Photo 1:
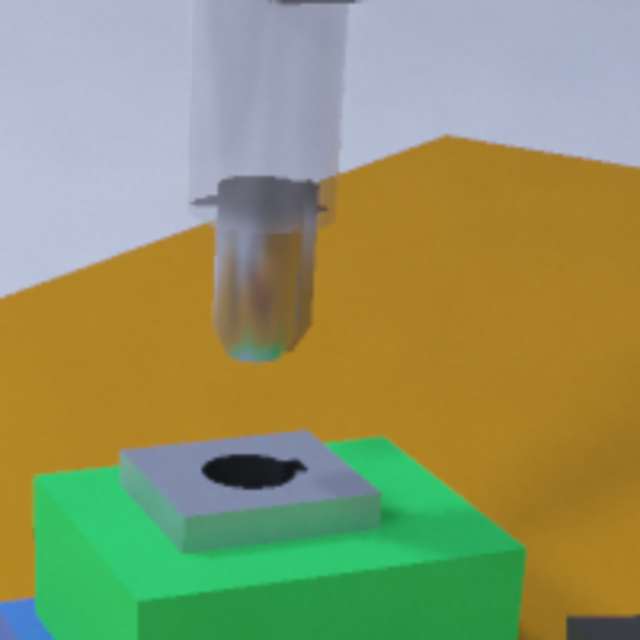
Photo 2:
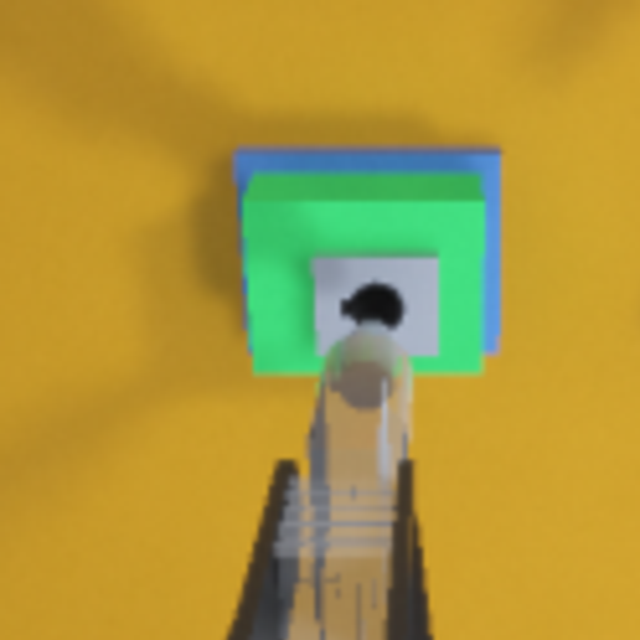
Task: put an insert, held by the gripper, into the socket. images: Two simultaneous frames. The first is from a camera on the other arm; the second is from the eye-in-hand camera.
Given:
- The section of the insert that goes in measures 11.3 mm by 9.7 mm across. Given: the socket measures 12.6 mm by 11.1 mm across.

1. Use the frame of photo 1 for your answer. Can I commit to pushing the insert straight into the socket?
Yes. It's lined up and straight, so guide it straight in.
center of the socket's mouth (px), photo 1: (248, 471)
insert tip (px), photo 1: (254, 353)
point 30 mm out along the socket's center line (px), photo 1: (260, 220)
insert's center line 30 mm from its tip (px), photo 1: (266, 89)
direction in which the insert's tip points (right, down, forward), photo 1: [-0.04, 0.91, 0.41]
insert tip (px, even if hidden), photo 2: (372, 339)
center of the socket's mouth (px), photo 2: (376, 308)
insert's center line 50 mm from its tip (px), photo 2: (354, 475)
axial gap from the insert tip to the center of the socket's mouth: 15 mm
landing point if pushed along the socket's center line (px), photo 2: (376, 308)
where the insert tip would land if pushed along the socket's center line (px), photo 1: (248, 471)
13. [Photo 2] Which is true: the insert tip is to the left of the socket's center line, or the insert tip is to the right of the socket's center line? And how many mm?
0 mm
